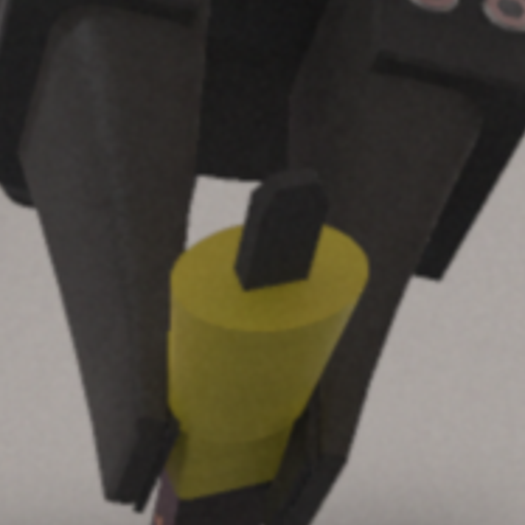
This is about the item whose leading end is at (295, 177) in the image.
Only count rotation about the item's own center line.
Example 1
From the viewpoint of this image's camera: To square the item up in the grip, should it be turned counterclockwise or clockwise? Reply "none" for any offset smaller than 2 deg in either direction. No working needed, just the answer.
Clockwise

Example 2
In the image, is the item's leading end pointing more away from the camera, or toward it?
Toward

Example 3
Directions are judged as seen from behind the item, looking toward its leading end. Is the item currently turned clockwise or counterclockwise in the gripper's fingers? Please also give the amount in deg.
Clockwise, 23 deg

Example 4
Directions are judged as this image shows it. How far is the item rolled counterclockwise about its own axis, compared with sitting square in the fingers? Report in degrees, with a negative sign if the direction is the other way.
23
